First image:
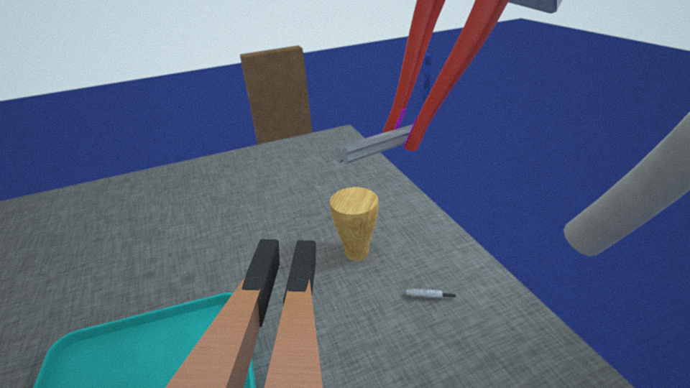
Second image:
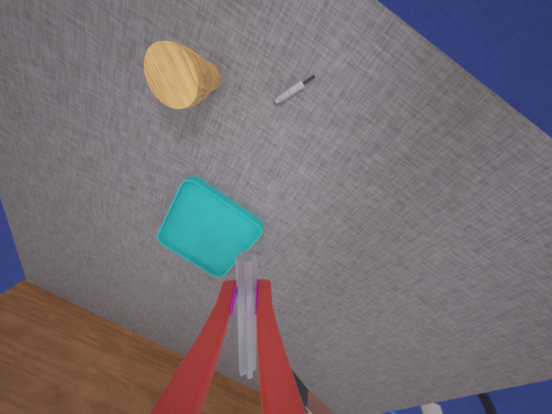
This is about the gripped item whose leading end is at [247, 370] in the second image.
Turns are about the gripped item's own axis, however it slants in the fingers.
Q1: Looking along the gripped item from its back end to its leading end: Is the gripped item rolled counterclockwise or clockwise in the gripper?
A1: Counterclockwise

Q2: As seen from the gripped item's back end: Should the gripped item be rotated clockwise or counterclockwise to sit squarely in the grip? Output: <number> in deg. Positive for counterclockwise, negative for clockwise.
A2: -22

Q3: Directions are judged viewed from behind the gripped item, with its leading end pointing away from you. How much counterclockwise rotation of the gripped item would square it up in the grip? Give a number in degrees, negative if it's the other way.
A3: -22
